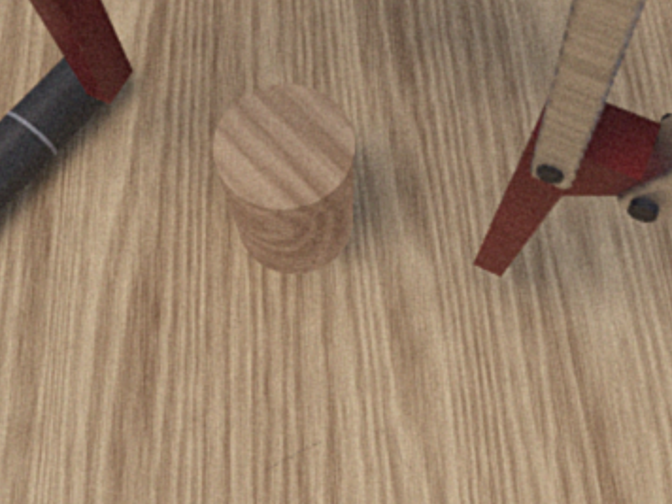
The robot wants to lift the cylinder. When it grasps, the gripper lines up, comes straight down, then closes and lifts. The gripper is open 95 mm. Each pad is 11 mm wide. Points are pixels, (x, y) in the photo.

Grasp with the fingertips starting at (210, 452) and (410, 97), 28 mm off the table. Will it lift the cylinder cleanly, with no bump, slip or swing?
No
